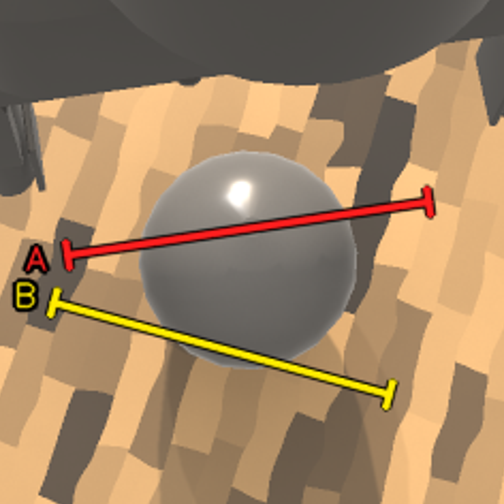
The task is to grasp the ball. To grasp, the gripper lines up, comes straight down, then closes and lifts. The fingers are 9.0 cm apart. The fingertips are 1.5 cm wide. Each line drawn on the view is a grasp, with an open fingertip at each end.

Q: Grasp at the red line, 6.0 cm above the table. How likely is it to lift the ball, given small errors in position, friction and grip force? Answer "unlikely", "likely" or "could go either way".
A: unlikely
